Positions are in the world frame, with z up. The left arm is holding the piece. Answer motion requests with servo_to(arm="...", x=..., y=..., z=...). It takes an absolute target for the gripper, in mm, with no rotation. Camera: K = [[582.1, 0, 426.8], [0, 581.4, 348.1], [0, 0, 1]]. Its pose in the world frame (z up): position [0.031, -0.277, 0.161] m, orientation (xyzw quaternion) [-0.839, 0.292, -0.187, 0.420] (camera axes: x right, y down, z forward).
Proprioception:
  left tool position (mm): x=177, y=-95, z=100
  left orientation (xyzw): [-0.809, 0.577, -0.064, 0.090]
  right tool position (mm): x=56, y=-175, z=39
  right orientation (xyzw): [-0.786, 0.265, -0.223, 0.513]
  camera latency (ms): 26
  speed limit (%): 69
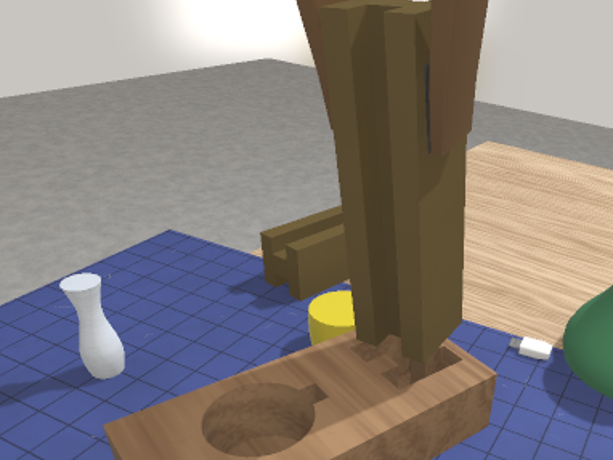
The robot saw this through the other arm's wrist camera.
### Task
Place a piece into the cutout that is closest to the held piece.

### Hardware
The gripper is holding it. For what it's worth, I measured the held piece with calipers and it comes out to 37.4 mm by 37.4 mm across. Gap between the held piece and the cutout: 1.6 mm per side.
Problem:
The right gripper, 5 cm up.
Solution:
servo_to(arm="right", x=56, y=-175, z=89)
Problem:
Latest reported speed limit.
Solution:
69%
